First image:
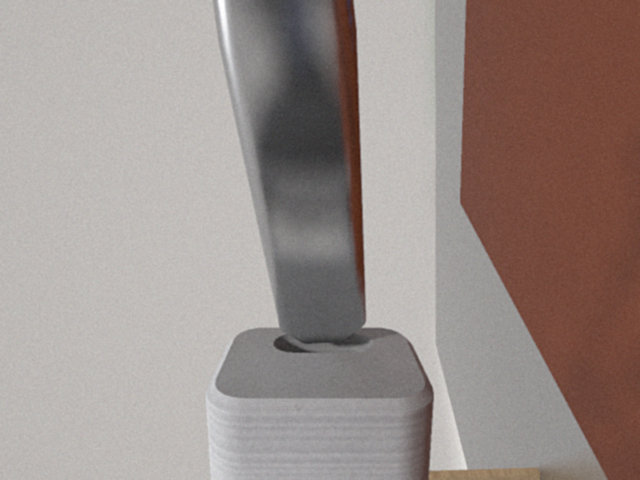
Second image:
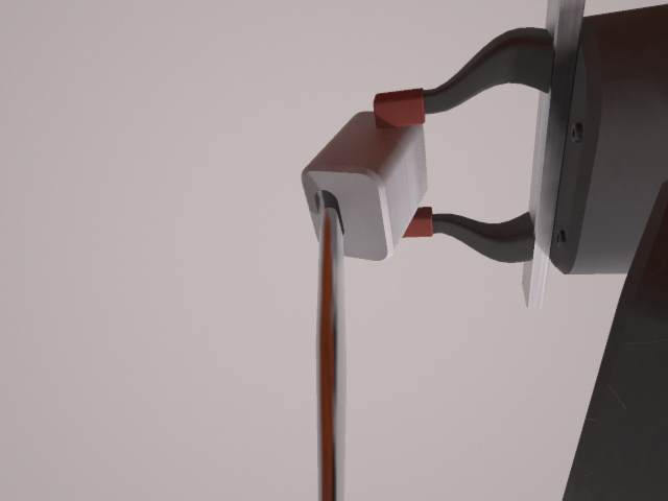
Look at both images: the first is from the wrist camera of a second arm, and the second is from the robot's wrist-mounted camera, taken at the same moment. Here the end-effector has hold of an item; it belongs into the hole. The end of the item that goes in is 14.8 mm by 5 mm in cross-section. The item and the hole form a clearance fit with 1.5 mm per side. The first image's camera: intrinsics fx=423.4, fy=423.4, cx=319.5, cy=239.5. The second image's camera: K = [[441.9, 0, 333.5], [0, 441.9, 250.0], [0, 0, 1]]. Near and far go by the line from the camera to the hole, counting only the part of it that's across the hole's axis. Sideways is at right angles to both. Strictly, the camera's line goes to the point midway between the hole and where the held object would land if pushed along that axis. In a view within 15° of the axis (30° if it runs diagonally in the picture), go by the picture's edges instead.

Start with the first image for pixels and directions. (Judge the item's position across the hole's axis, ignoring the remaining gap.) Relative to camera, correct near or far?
Far

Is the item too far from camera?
No

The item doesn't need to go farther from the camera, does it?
Yes, it does.

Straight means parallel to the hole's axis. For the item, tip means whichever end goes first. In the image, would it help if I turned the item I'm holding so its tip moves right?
No

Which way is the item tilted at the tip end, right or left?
Right

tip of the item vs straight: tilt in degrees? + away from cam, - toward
+25°
